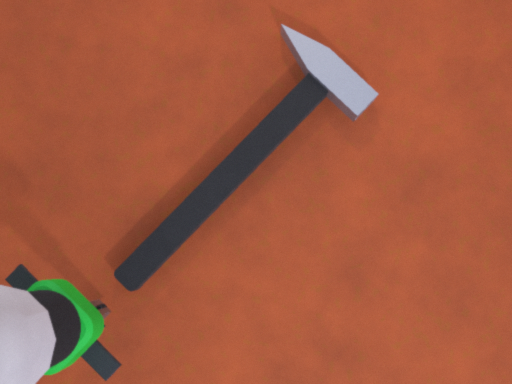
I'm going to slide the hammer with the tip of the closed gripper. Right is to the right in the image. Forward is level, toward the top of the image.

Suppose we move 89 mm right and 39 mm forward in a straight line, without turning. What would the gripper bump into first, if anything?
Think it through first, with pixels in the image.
Path of the gripper's tip: [100, 310] to [209, 262]
Height above the table: 16 mm to 15 mm
After 24 mm, a finger hits the hammer at [126, 287].
Answer: The hammer
